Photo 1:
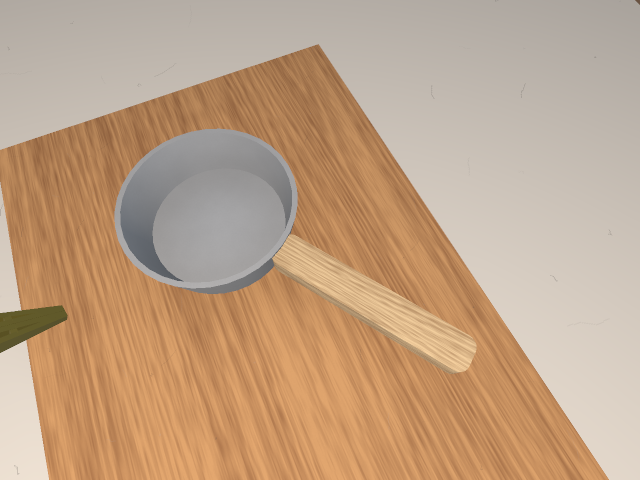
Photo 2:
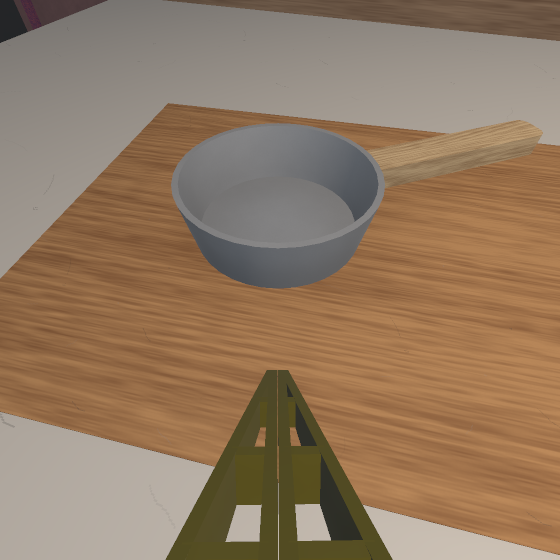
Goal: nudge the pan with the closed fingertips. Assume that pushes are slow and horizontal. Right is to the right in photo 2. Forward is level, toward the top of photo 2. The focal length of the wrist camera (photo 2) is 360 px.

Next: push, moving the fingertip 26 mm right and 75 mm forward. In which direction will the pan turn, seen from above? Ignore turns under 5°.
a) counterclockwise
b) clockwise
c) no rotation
a

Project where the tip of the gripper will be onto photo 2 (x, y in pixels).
[326, 244]

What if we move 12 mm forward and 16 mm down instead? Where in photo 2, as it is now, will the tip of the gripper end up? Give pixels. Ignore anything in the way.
[277, 365]

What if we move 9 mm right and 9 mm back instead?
[301, 397]

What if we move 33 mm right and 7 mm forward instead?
[356, 359]

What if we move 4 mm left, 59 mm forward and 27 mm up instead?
[269, 226]
